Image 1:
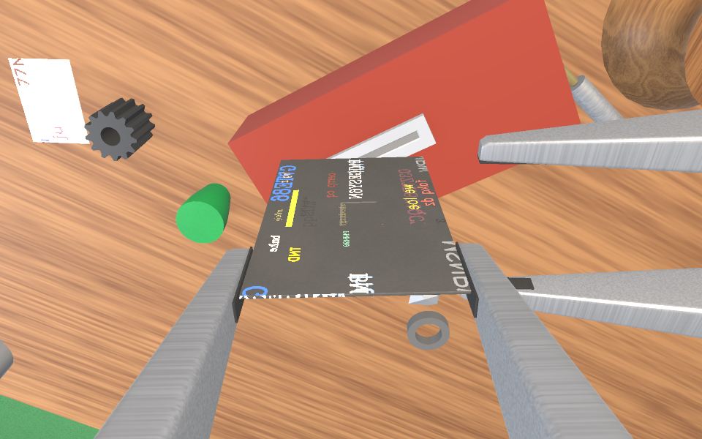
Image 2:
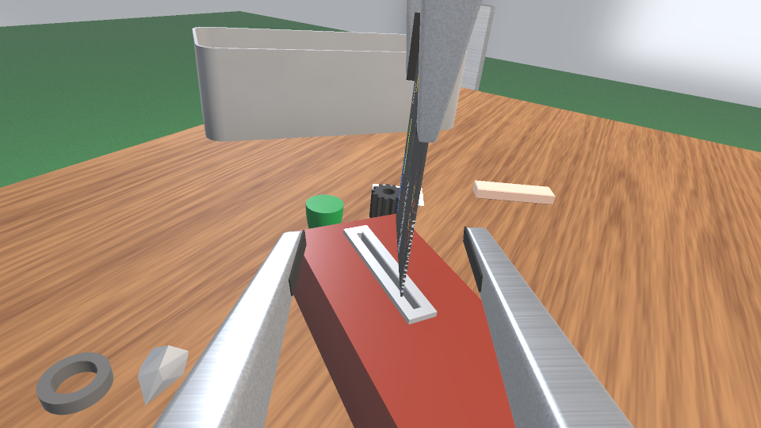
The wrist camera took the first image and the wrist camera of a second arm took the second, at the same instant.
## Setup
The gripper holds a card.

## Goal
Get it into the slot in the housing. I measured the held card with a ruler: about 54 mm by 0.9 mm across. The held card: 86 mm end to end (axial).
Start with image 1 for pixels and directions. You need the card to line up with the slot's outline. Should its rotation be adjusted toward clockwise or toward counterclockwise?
It should be adjusted toward counterclockwise.
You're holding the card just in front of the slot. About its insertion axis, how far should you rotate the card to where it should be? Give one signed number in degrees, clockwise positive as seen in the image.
-26°
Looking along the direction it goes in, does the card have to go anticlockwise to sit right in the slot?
Yes
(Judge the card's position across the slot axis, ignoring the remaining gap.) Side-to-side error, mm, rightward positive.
-0.8 mm
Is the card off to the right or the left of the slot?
It's off to the left.
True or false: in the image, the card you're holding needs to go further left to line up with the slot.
False
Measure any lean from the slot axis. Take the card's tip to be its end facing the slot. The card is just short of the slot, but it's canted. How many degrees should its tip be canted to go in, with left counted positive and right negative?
-3°
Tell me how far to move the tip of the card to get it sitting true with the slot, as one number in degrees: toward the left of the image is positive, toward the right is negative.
-3°
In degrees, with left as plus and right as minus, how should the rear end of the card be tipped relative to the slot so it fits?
+3°
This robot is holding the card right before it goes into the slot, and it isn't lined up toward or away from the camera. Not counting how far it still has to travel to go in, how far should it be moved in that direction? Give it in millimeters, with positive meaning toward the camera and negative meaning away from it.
-5.2 mm
